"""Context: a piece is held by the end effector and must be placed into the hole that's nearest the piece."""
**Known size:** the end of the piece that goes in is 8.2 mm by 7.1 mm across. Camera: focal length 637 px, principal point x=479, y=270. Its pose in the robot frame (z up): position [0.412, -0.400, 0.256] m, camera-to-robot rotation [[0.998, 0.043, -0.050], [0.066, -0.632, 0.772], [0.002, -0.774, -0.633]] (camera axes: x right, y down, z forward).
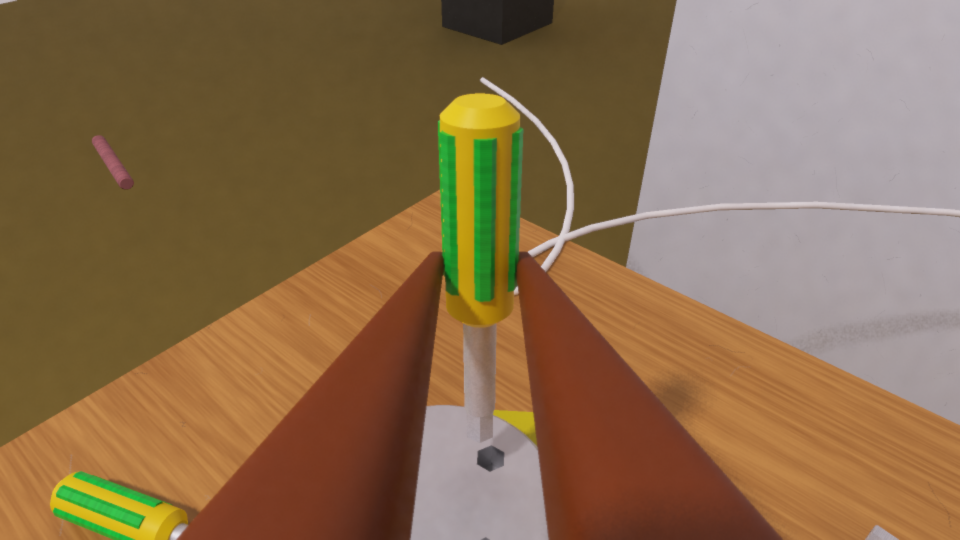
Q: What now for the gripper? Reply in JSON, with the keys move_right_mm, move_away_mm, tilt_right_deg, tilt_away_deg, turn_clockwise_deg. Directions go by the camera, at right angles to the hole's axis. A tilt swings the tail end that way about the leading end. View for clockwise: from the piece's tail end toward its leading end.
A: {"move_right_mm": 3.2, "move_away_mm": 1.2, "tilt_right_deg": 0, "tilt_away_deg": -8, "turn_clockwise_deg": 4}

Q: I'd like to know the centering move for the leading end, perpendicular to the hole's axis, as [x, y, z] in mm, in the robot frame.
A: [3.1, 1.4, 0.0]

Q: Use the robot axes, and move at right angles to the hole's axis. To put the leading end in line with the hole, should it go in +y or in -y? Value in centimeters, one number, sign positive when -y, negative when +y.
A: -0.14

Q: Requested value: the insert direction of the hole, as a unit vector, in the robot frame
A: [0.00, 0.00, -1.00]

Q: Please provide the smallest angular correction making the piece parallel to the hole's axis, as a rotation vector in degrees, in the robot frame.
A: [8, 1, 0]

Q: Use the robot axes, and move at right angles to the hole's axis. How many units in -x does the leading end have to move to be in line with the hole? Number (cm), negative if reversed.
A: -0.31
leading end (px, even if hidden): x=479, y=433
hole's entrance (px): x=490, y=458
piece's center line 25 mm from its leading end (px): x=479, y=362
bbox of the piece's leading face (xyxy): [468, 424, 491, 442]
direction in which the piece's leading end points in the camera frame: [0.00, 0.85, 0.52]
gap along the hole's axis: 1.35 cm
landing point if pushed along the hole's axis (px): x=479, y=461
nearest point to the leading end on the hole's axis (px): x=491, y=429
